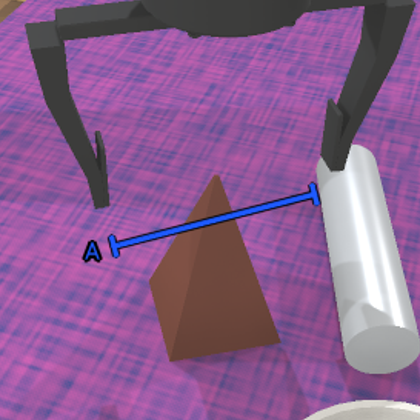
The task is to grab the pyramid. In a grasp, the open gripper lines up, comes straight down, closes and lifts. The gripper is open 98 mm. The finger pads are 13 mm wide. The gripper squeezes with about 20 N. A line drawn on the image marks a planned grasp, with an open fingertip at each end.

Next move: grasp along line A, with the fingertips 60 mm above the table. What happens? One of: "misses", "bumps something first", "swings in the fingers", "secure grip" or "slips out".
secure grip
